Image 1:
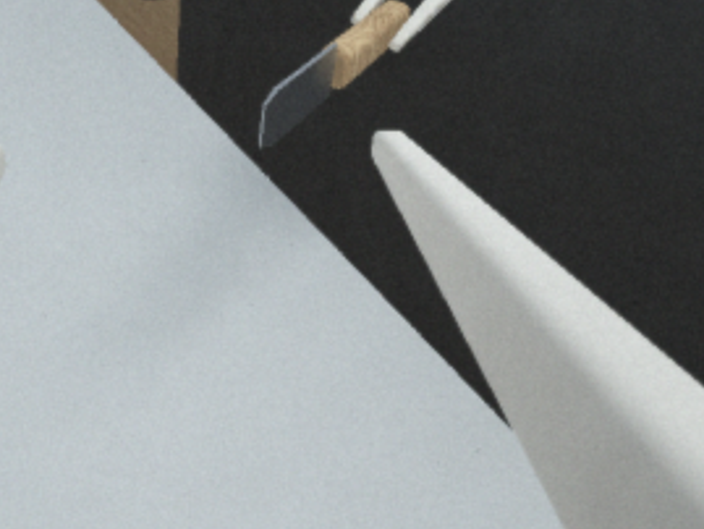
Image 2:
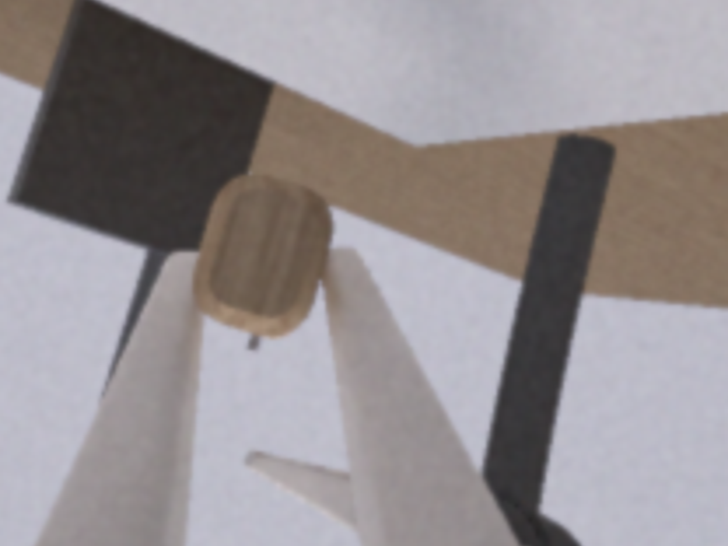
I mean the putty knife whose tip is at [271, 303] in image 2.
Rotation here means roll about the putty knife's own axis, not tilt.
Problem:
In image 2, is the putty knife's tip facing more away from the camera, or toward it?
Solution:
away
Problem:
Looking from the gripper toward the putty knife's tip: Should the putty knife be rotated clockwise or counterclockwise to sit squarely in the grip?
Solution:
counterclockwise
